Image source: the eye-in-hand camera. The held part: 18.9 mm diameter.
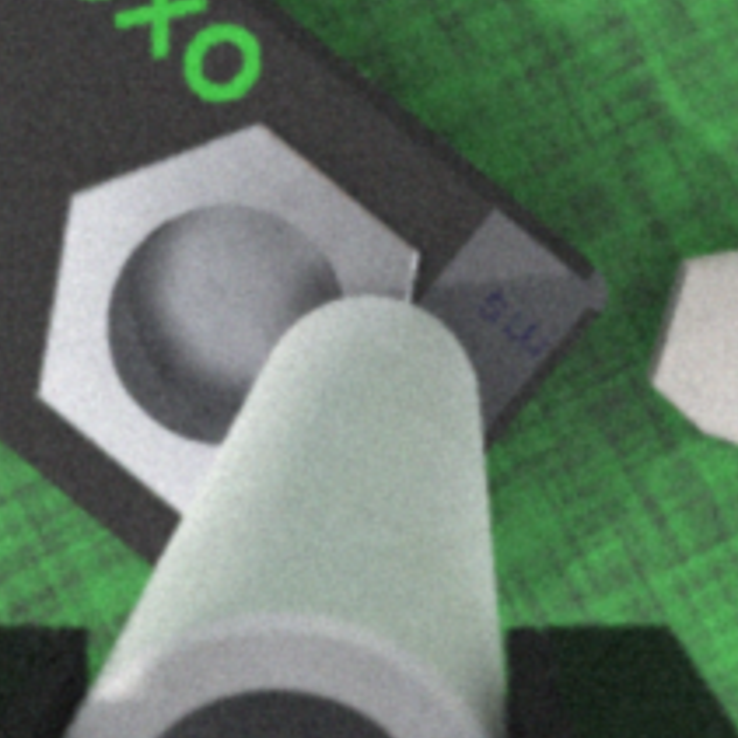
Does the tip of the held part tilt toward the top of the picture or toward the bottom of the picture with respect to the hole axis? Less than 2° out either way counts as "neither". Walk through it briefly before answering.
Tip at (368, 406)
50 mm back along its center line: (339, 548)
If it were straight, that would be at (353, 532)
The difference has a component of 16.1 px toward the bottom of the picture
At about 16.13 px/mm, that's 16.1 / 16.13 = 1.0 mm
Its tail end leans asin(1.0 / 50) = 1° that way, so its tip points toward the top of the picture
So: neither

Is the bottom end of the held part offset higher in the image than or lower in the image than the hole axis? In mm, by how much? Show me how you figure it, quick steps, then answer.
Tip at (368, 406), hole at (226, 325)
Gap along the axis ≈ 2.3 mm
Pushed straight in, it lands at (369, 401)
Its miss has a component of 76.6 px toward the bottom of the picture
Scale that way ≈ 11.54 px/mm
Offset = 76.6 / 11.54 = 6.6 mm
So: 6.6 mm lower

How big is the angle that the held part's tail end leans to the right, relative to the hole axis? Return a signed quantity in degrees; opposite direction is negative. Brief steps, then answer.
Tip at (368, 406)
50 mm back along its center line: (339, 548)
If it were straight, that would be at (353, 532)
The difference has a component of 14.1 px to the left
At about 16.05 px/mm, that's 14.1 / 16.05 = 0.9 mm
Its tail end leans asin(0.9 / 50) = 1° that way, so its tip points to the right
So: -1
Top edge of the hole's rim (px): (227, 204)
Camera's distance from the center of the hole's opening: 18.7 cm
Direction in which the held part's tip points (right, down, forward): [0.02, 0.00, 1.00]
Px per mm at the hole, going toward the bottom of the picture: 11.5
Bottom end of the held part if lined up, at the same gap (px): (224, 328)
